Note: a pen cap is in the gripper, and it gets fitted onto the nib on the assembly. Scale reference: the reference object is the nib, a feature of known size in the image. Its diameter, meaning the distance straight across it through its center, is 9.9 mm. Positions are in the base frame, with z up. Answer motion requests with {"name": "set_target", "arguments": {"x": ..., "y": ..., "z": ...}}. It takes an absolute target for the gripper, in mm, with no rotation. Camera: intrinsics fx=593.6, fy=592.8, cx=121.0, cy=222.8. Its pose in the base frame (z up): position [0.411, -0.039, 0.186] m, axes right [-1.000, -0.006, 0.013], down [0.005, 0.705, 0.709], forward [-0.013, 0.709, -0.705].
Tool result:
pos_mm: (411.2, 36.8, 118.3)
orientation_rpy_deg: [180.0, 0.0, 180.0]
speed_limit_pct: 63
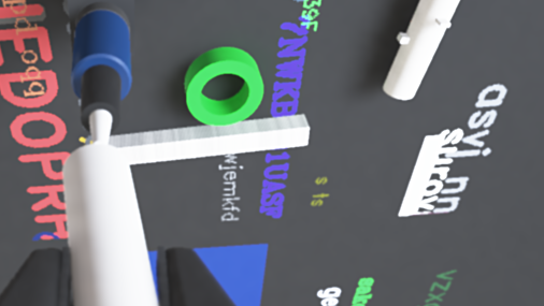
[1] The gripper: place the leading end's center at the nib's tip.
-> {"name": "set_target", "arguments": {"x": 410.5, "y": 38.0, "z": 109.4}}
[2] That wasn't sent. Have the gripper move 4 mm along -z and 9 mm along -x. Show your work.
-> Now at (411.2, 36.8, 118.3)
Move by (-9.0, 0.0, -4.0)
x: 411.2 - 9.0 = 402.2
y: 36.8 + 0.0 = 36.8
z: 118.3 - 4.0 = 114.3
=> {"name": "set_target", "arguments": {"x": 402.2, "y": 36.8, "z": 114.3}}
